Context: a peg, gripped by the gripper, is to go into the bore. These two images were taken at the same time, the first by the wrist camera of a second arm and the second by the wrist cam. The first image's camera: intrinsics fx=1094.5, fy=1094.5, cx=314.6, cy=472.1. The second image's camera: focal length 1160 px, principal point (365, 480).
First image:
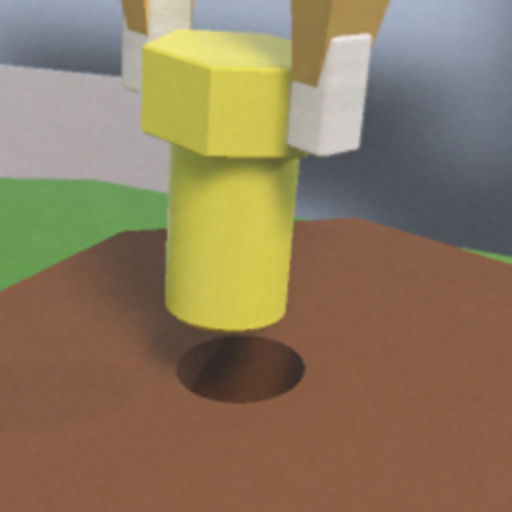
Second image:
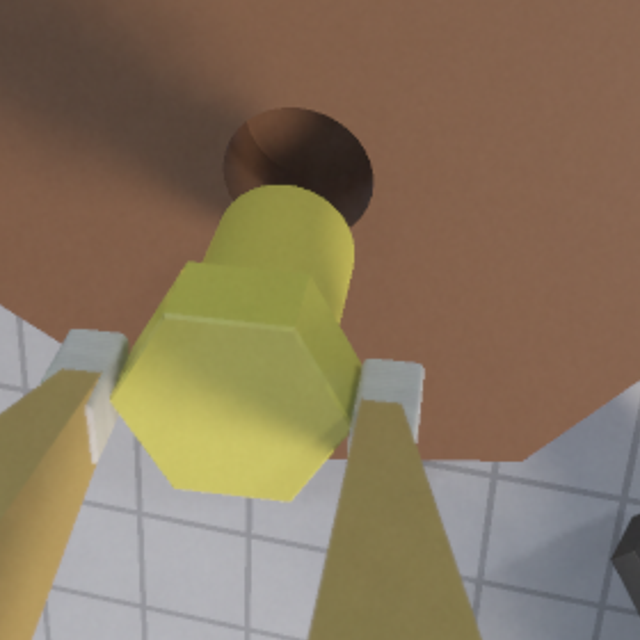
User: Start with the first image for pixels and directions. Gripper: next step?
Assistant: Tilt the peg's back end 5° left and 5° towards the camera, pivoting on its leading end. Move the peg 2.9 mm right and 3.1 mm away from the camera. Then guide it straight in.
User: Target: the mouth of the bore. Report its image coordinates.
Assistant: (240, 367)
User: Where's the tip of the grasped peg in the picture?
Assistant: (225, 310)
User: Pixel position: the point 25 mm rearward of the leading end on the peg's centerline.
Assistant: (232, 191)
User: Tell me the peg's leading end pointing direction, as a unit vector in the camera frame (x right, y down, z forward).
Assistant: [-0.10, 0.85, 0.52]
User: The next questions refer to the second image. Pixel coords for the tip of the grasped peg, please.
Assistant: (286, 246)
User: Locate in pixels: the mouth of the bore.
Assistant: (298, 177)
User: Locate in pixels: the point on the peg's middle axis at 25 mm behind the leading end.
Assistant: (262, 319)
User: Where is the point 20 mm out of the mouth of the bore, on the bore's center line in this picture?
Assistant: (280, 239)
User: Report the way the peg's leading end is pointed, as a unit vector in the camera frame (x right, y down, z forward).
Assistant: [0.11, -0.63, 0.77]
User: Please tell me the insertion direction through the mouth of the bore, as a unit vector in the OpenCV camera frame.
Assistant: [0.11, -0.72, 0.69]
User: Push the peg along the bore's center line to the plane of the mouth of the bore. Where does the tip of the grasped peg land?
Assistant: (299, 197)
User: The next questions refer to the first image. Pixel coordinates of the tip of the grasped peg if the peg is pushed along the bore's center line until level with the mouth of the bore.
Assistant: (227, 375)
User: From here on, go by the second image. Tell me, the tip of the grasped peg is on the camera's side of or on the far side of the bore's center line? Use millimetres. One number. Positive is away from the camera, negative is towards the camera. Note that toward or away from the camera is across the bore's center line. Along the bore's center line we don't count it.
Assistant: 4.0
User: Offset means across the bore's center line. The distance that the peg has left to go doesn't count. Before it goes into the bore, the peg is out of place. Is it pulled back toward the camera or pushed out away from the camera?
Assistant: Pushed out
